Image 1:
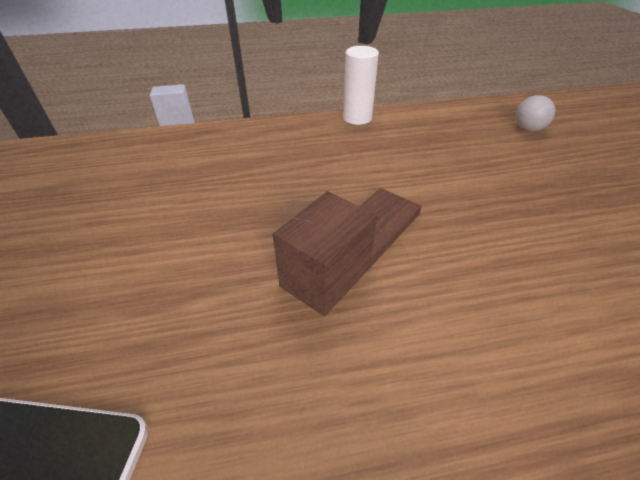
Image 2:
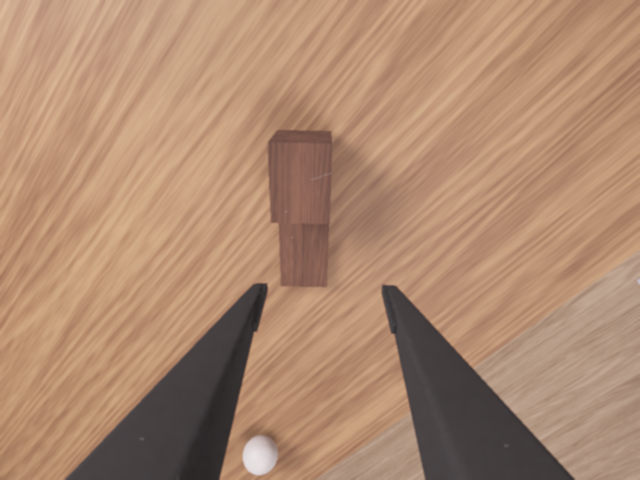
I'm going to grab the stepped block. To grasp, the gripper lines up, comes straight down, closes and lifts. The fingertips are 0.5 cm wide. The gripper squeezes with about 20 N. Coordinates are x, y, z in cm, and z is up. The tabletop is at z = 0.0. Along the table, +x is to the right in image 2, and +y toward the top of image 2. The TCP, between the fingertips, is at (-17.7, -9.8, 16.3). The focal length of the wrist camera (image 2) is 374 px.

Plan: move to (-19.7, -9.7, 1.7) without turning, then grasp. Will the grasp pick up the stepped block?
Yes
